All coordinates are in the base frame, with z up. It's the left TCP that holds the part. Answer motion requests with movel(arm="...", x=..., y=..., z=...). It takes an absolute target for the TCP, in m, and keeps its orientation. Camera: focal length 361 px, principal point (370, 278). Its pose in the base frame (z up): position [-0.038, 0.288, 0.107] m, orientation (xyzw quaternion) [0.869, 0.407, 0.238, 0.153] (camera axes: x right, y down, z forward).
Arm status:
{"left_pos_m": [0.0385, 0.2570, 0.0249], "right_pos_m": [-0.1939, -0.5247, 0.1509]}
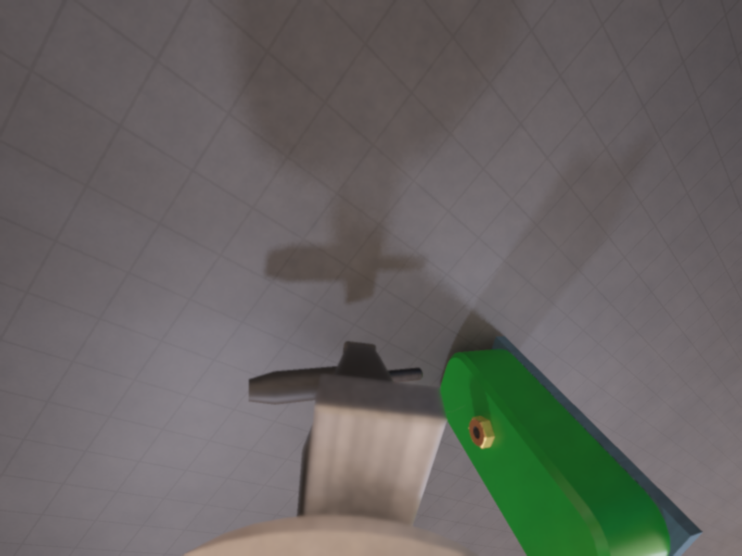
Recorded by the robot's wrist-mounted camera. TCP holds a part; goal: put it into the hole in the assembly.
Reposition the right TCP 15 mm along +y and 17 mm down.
movel(arm="right", x=-0.1939, y=-0.5097, z=0.1339)
